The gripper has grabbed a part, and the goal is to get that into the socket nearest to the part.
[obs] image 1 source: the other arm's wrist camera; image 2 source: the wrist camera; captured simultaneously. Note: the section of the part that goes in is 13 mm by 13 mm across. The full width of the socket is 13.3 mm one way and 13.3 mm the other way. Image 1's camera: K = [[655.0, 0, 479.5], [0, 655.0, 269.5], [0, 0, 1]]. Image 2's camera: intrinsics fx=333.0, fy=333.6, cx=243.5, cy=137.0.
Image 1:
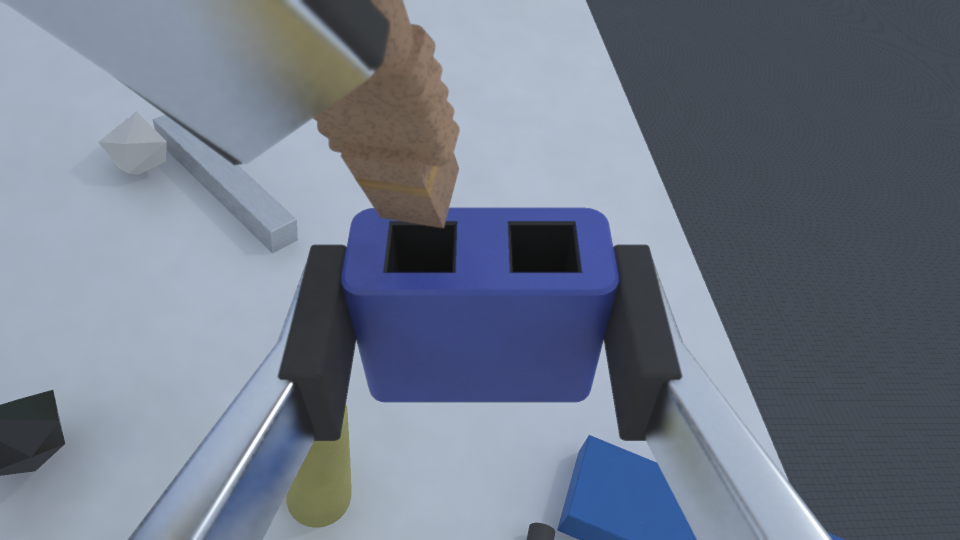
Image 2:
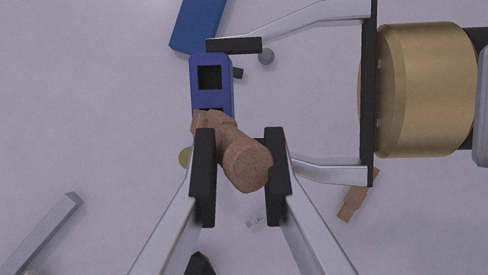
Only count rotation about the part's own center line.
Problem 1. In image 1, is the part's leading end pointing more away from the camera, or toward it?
away

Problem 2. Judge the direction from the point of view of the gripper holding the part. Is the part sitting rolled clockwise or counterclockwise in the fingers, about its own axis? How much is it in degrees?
clockwise, 14°

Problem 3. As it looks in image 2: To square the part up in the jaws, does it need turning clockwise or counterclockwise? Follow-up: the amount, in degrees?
counterclockwise, 14°

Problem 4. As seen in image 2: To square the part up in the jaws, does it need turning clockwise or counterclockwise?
counterclockwise
